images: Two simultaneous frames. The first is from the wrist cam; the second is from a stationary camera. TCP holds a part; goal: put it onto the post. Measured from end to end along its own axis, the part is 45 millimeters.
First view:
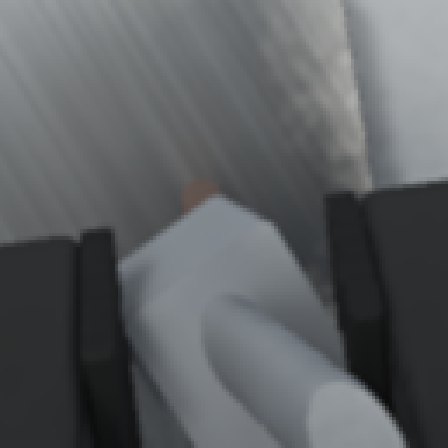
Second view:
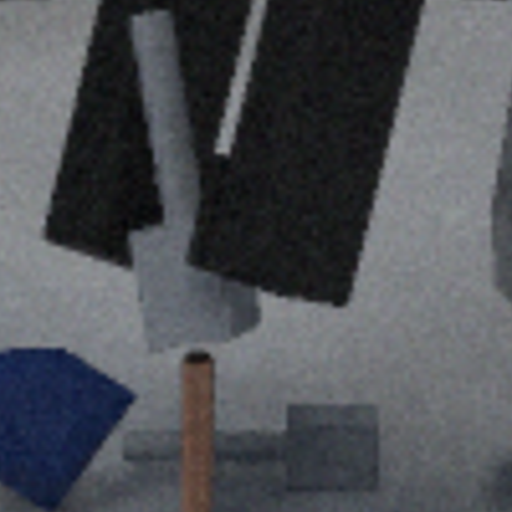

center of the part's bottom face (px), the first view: [200, 313]
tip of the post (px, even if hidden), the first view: [213, 298]
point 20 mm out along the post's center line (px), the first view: [219, 368]
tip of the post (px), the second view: [197, 352]
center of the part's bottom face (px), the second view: [206, 337]
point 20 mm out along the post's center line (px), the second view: [197, 209]
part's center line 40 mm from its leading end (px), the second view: [155, 48]
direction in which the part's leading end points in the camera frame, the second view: [0.18, 0.96, 0.19]
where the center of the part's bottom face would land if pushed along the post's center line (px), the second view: [206, 353]
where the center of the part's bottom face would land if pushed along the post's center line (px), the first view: [200, 306]
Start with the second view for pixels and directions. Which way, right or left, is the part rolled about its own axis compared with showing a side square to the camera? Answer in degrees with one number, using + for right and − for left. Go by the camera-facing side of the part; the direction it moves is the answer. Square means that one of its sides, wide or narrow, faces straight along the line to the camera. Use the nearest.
-19
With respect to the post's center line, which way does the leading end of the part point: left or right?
right
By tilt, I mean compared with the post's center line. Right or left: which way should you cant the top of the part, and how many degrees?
Right, 10 degrees
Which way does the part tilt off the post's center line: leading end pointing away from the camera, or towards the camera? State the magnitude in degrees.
towards, 6 degrees
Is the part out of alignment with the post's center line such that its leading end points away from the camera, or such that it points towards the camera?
towards
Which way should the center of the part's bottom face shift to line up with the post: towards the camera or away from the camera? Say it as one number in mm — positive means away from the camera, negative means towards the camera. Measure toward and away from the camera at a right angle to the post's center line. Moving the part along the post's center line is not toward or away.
0
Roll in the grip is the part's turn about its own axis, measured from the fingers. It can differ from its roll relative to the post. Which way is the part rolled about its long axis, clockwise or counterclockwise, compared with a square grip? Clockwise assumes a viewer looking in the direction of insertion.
counterclockwise
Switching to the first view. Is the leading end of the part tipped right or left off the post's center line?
left
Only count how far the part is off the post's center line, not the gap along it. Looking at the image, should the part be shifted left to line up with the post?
No
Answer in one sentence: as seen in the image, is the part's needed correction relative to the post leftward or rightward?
Its needed correction is rightward.
